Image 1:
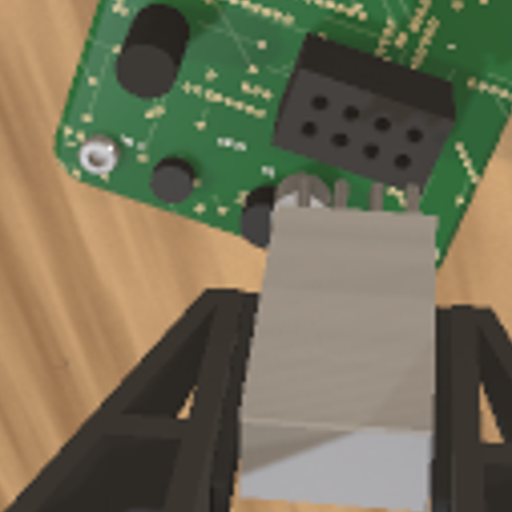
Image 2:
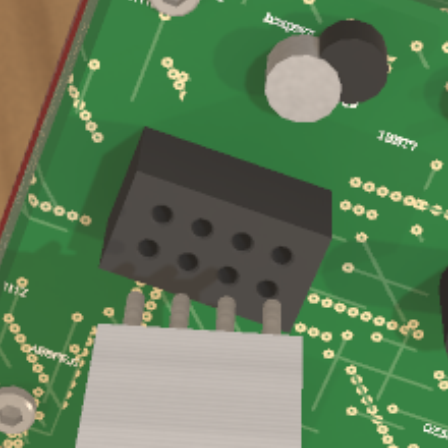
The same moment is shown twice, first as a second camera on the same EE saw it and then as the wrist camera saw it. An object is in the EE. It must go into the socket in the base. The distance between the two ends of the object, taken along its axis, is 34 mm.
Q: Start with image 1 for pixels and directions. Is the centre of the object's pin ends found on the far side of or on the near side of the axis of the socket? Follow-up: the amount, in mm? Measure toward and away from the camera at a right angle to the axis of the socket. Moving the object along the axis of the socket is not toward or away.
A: Far side, 0.7 mm
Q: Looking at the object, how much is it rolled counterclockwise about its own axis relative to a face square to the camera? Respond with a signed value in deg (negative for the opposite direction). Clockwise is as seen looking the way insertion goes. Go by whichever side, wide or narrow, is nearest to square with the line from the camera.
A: 3
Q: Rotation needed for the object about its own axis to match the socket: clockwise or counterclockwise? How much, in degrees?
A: Clockwise, 18 degrees
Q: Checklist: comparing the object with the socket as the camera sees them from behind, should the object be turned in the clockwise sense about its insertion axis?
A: Yes
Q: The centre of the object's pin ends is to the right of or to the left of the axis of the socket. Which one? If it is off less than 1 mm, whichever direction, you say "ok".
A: ok
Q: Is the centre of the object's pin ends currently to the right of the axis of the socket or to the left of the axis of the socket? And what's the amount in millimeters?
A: Right, 0.4 mm
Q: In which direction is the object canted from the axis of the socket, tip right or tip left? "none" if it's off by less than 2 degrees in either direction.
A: none
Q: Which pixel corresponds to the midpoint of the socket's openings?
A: (361, 133)
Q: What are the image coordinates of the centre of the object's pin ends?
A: (358, 201)
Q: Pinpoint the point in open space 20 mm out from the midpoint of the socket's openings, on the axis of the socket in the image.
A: (350, 255)
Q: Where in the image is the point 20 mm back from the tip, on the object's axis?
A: (346, 342)
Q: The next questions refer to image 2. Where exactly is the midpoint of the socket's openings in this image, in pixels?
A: (214, 253)
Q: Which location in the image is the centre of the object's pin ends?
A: (203, 321)
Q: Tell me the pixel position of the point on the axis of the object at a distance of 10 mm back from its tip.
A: (195, 402)
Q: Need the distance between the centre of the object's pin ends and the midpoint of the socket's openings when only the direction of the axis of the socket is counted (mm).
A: 10.8 mm
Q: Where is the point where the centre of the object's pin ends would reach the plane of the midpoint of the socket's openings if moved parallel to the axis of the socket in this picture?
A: (210, 245)
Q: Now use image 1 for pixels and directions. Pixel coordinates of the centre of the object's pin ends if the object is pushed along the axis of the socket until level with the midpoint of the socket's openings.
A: (364, 139)
